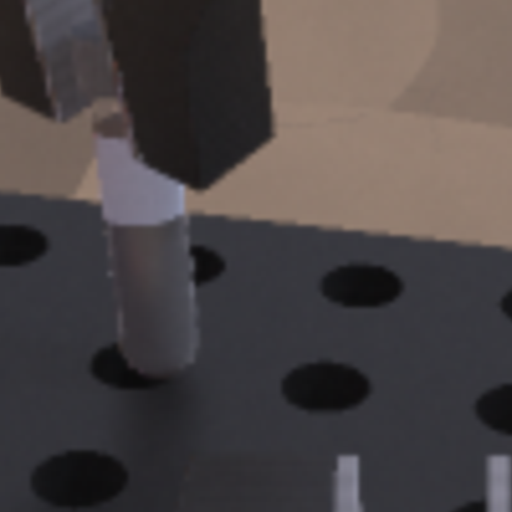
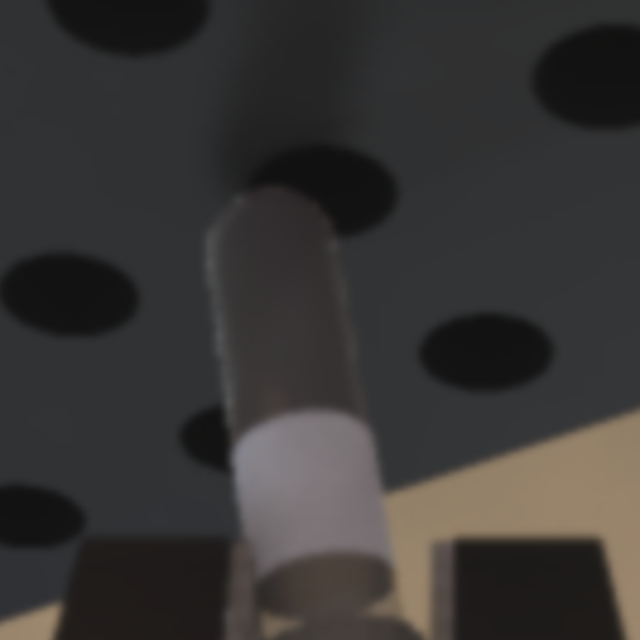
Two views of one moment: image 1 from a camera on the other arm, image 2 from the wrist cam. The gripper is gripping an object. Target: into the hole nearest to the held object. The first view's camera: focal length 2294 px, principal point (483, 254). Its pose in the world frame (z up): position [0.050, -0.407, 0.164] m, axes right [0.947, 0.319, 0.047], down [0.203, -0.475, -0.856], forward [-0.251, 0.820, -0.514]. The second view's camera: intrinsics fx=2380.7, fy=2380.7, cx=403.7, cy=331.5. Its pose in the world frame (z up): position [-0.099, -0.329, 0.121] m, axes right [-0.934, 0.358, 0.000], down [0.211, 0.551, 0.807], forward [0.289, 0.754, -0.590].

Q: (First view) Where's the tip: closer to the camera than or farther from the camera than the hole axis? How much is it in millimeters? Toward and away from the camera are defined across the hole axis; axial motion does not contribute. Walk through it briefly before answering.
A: The first view: tip at (163, 374), hole at (134, 364)
The second view: tip at (264, 202), hole at (324, 193)
Let g be the gap along the axis, d the offset away from the first view's camera, and s the offset to the right in the first view
s ≈ 3.2 mm
In the first view it looks -1.2 mm out along the axis: 0.83 g + 0.56 d = -1.2
In the second view it looks -4.0 mm across the axis (right is positive): 0.77 d - 0.64 s = -4.0
Solving: g = 0.3 mm, d = -2.5 mm
Answer: 2.5 mm closer
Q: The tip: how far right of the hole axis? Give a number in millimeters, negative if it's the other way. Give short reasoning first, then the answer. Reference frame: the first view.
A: Tip at (163, 374), hole at (134, 364)
Gap along the axis ≈ 0.3 mm
Pushed straight in, it lands at (163, 376)
Its miss has a component of 28.8 px right
Scale that way ≈ 9.04 px/mm
Offset = 28.8 / 9.04 = 3.2 mm
Answer: +3.2
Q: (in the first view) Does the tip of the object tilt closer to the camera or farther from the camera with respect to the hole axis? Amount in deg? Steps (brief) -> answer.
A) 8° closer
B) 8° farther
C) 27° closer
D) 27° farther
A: If it were straight, the object would be seen about 56° from end-on
It's seen about 64° from end-on
Its tail end leans 64 - 56 = 8° farther from the camera, so its tip points closer to the camera
Answer: A
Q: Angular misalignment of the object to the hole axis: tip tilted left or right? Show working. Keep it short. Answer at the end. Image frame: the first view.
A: Tip at (163, 374)
20 mm back along its center line: (144, 208)
If it were straight, that would be at (159, 219)
The difference has a component of 14.7 px left
At about 9.4 px/mm, that's 14.7 / 9.4 = 1.6 mm
Its tail end leans asin(1.6 / 20) = 5° that way, so its tip points right
Answer: Right
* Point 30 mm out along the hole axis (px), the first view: (125, 128)
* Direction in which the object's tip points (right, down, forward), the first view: [0.05, 0.92, 0.40]
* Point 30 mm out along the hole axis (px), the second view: (314, 579)
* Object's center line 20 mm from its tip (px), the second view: (303, 452)
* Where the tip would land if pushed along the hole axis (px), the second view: (264, 199)
